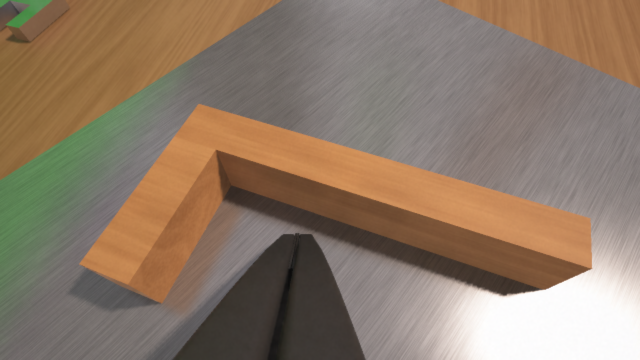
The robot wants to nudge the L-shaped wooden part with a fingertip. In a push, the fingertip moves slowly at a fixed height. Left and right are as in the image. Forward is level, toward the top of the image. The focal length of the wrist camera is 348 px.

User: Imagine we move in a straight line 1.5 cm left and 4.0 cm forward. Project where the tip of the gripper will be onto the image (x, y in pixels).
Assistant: (267, 163)

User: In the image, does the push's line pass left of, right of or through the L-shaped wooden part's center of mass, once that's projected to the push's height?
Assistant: Left of it

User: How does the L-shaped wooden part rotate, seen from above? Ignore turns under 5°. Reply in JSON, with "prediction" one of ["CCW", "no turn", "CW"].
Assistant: {"prediction": "CW"}
